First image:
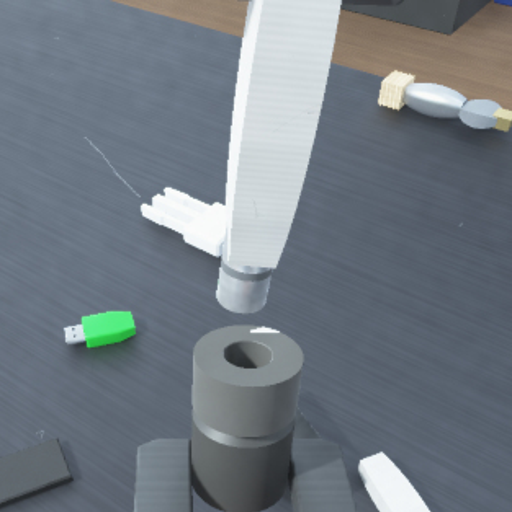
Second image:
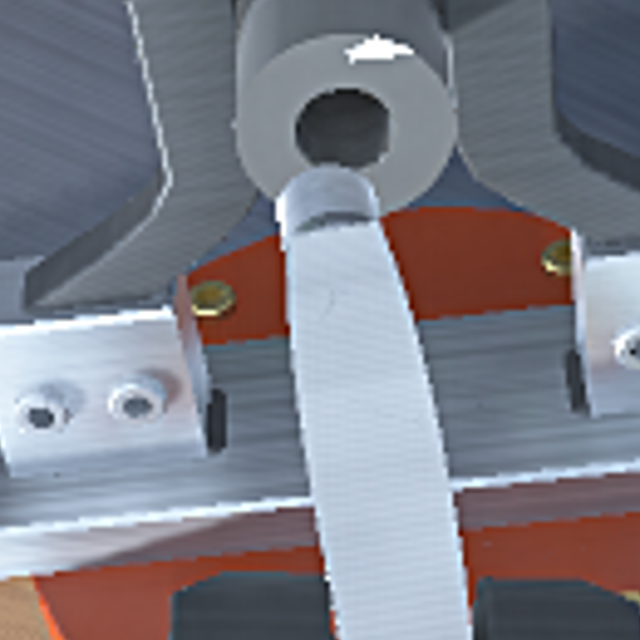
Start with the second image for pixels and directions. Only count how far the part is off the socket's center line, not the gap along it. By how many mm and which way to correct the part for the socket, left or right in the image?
1 mm right
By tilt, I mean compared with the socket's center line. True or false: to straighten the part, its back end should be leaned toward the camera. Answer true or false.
true
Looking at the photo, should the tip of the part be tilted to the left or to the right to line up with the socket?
To the right.
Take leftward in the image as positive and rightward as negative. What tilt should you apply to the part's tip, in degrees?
-5°
